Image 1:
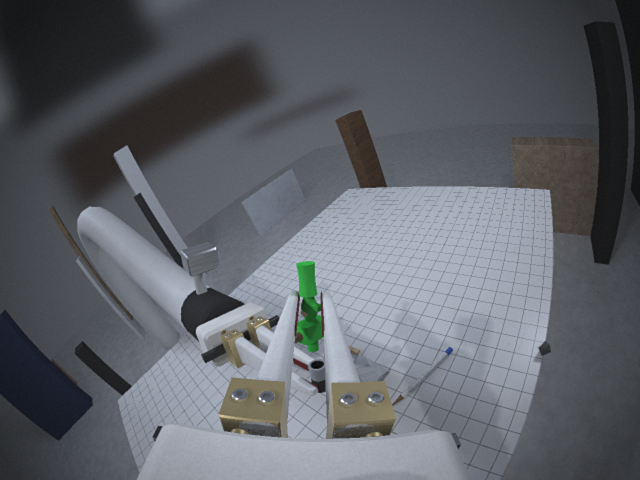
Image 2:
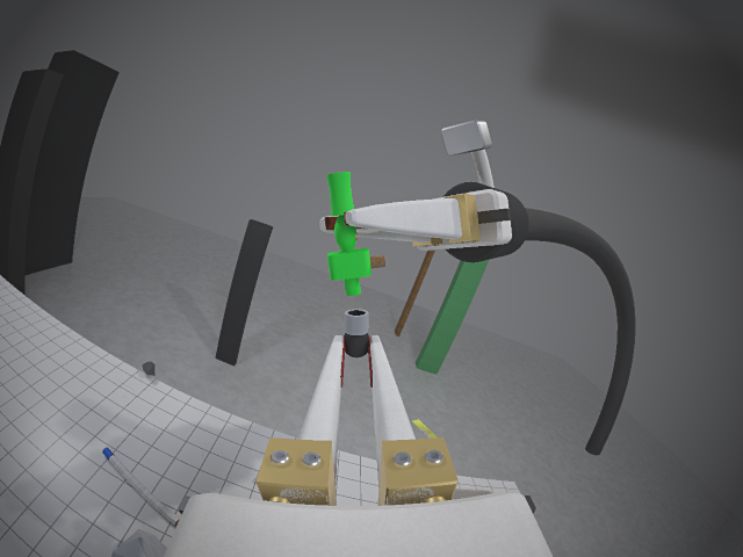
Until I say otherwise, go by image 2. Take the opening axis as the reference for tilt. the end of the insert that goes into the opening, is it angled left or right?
right
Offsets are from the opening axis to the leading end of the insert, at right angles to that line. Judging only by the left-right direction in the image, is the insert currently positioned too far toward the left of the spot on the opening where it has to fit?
Yes
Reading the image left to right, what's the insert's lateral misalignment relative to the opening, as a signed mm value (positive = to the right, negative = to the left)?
-2 mm
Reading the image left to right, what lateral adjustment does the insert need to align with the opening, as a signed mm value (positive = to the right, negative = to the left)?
+2 mm
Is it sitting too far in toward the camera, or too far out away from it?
Too far in toward the camera
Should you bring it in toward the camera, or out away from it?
Out away from it
